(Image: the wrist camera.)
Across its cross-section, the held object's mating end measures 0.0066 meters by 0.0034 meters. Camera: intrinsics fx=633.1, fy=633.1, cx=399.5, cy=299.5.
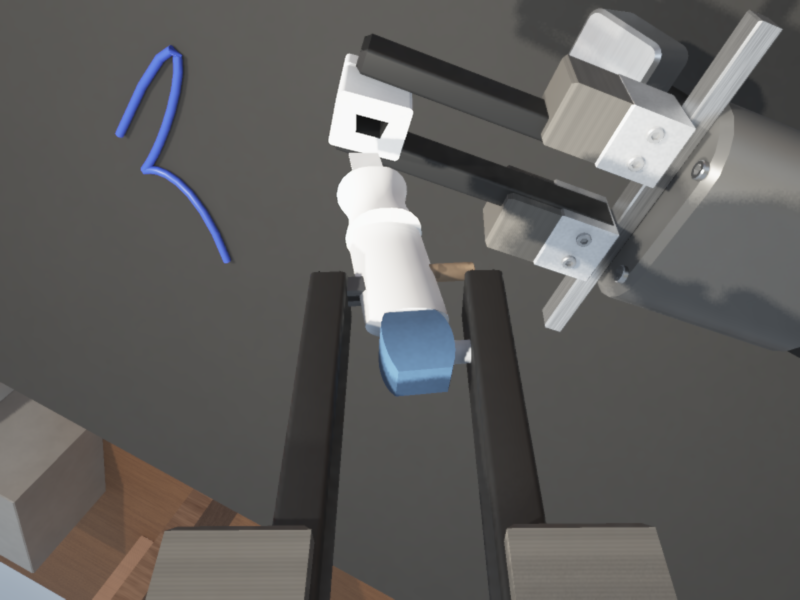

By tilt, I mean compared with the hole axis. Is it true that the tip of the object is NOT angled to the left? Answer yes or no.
no
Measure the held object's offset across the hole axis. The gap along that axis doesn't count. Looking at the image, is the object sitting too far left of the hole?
Yes
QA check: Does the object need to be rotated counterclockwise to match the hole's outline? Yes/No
No
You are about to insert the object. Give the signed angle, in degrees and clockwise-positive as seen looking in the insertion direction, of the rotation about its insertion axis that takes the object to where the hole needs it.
+11°
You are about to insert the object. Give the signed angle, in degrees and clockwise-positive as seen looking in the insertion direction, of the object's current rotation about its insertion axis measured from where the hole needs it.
-11°
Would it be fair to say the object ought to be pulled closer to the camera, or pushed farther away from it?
pulled
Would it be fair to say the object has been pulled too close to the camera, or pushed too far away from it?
pushed
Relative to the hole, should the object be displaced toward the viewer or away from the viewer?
Toward the viewer
